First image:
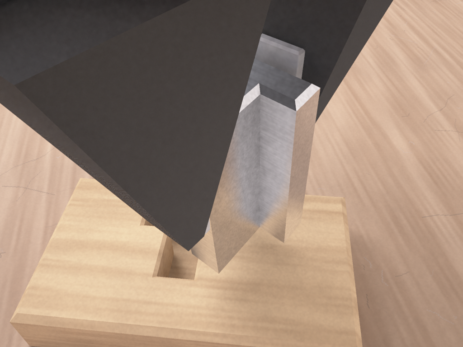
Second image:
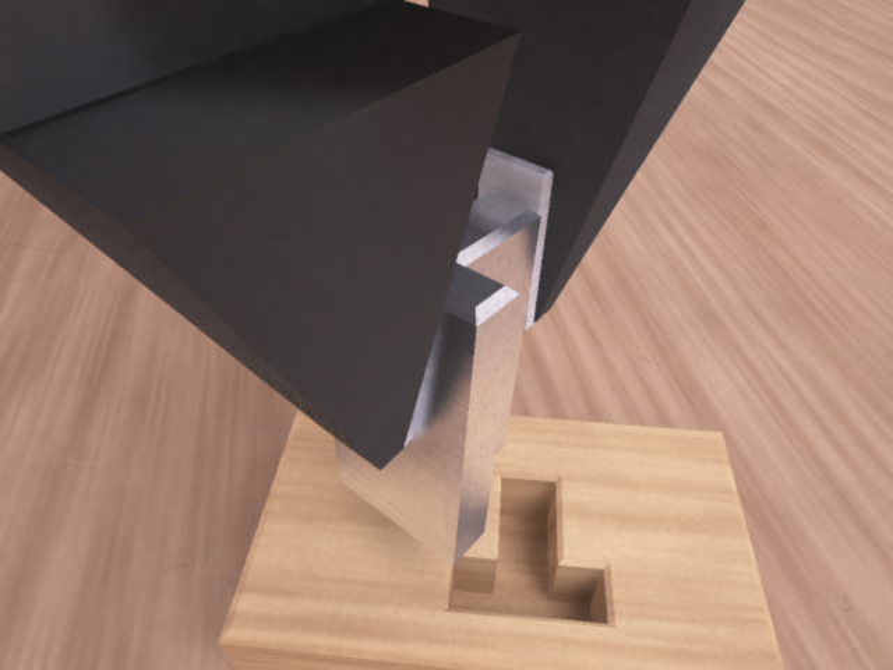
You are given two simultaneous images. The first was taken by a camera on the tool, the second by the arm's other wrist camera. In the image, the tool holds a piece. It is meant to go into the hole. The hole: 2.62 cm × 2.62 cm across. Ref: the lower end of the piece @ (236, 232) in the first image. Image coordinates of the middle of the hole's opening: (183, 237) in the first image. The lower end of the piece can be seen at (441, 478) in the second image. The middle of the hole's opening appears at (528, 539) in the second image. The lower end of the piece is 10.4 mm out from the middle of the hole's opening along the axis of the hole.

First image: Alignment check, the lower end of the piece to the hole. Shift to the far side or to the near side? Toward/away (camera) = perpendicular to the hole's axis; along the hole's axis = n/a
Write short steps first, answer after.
The first image: tip at (236, 232), hole at (183, 237)
The second image: tip at (441, 478), hole at (528, 539)
Let g be the gap along the axis, d the offset away from the first image's camera, and s the offset to the right in the first image
s ≈ 14.7 mm
In the first image it looks -1.0 mm out along the axis: 0.59 g + 0.8 d - 0.08 s = -1.0
In the second image it looks 6.5 mm out along the axis: 0.48 g - 0.82 d - 0.31 s = 6.5
Solving: g = 10.4 mm, d = -7.4 mm
So: Far side

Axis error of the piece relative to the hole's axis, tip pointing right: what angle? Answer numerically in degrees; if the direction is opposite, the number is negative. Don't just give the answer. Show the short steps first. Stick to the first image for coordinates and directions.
Tip at (236, 232)
30 mm back along its center line: (230, 158)
If it were straight, that would be at (236, 150)
The difference has a component of 7.5 px left
At about 4.63 px/mm, that's 7.5 / 4.63 = 1.6 mm
Its tail end leans asin(1.6 / 30) = 3° that way, so its tip points right
So: 3

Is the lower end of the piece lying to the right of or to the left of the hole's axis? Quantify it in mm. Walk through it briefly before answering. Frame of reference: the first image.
Tip at (236, 232), hole at (183, 237)
Gap along the axis ≈ 10.4 mm
Pushed straight in, it lands at (235, 254)
Its miss has a component of 50.8 px right
Scale that way ≈ 3.45 px/mm
Offset = 50.8 / 3.45 = 14.7 mm
So: Right, 14.7 mm

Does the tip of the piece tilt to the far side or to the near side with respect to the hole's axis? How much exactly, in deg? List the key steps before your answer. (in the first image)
If it were straight, the piece would be seen about 36° from end-on
It's seen about 31° from end-on
Its tail end leans 36 - 31 = 5° to the near side, so its tip points to the far side
So: Far side, 5 degrees

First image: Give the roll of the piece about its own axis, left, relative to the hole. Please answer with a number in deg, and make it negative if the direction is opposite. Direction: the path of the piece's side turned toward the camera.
34

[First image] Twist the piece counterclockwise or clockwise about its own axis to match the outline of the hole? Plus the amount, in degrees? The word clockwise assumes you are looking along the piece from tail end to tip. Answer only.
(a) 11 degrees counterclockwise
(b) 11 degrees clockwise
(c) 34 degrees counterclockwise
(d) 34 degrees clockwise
c
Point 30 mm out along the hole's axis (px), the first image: (173, 165)
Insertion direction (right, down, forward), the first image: [0.00, 0.71, 0.71]
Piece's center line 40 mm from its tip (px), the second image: (454, 286)
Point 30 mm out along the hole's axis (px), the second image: (547, 437)
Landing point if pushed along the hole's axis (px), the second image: (441, 509)
